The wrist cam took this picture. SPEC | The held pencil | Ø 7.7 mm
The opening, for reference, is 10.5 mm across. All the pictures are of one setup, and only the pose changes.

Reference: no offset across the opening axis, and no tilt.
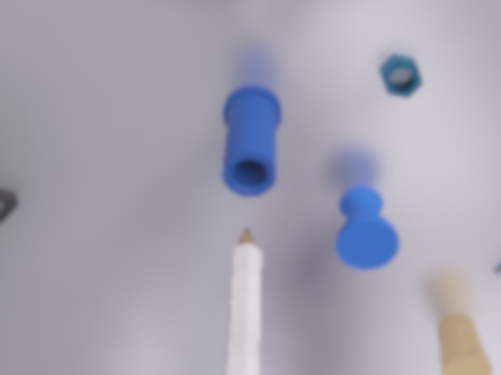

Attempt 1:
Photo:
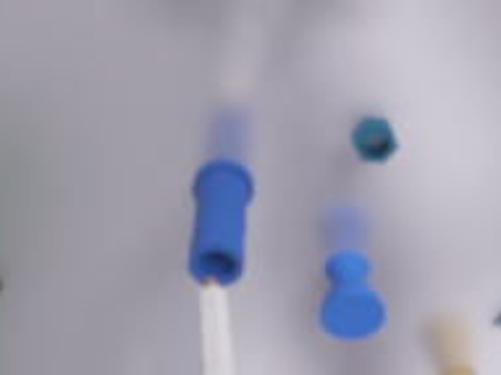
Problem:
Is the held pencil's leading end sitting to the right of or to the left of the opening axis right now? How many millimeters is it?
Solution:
Left, 1 mm

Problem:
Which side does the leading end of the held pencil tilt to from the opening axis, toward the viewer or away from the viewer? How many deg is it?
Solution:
Away, 11°

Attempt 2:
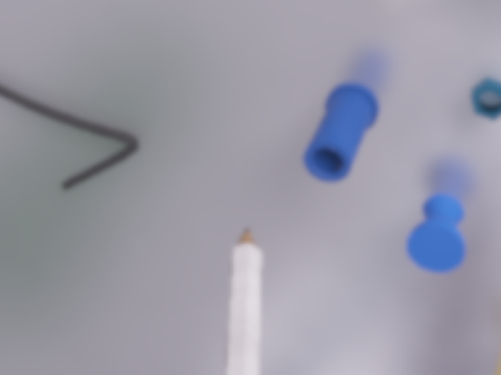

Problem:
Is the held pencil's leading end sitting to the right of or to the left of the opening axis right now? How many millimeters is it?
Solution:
Left, 12 mm

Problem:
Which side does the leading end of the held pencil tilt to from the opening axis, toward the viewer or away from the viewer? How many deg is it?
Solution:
Away, 8°

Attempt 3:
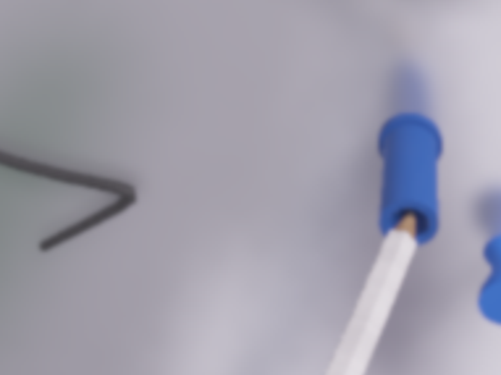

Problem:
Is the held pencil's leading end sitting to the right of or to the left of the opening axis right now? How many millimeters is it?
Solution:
Right, 1 mm

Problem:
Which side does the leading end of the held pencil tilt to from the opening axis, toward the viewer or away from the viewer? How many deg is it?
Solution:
Toward, 3°

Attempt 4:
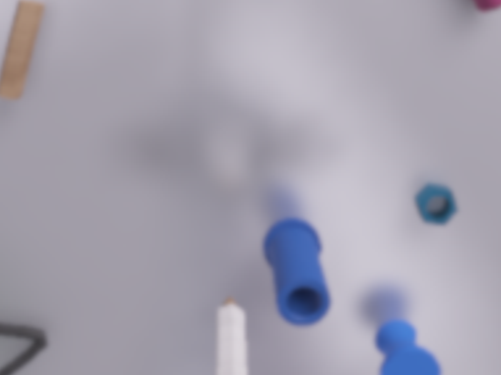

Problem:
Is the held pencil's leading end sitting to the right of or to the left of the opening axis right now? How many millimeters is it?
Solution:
Left, 21 mm

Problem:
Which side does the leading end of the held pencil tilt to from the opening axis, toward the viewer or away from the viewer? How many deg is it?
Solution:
0°

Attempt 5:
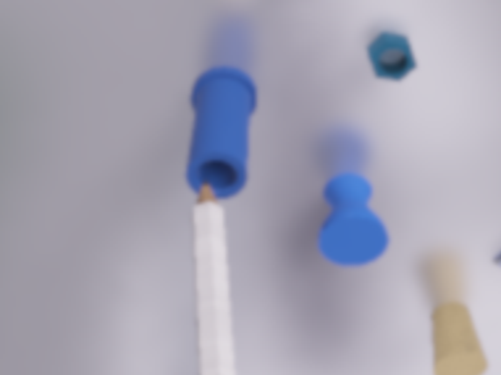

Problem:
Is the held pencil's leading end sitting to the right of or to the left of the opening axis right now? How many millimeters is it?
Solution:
Left, 3 mm

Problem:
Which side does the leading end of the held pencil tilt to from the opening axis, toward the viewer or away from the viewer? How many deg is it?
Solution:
Toward, 5°

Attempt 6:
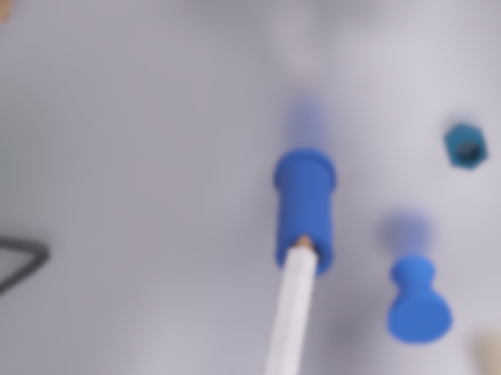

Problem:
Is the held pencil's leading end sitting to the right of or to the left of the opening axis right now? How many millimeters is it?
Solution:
0 mm

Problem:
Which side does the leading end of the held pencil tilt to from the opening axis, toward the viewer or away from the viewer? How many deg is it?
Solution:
0°

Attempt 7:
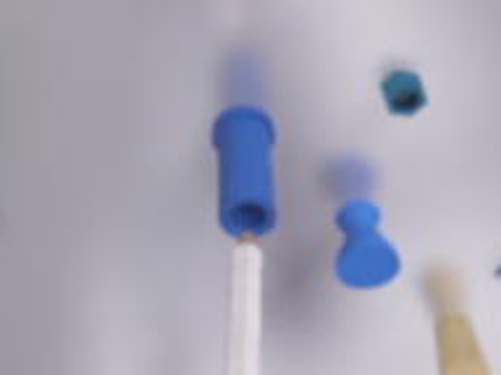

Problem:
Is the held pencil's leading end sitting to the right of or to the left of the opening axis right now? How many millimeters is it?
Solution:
0 mm

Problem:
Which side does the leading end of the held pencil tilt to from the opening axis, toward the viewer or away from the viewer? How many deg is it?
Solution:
Away, 6°
